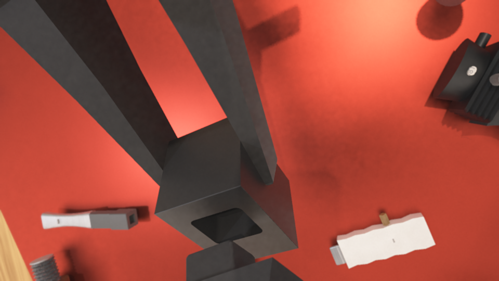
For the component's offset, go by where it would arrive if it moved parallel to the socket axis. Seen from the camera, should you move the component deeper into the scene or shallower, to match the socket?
Shallower
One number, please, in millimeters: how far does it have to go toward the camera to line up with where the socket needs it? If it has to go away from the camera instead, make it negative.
+1.9 mm
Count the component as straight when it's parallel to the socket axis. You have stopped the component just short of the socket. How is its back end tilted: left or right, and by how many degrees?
Right, 6°
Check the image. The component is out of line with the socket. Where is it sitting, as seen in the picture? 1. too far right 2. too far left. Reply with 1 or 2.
2
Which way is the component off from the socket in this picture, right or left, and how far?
Left, 1.5 mm
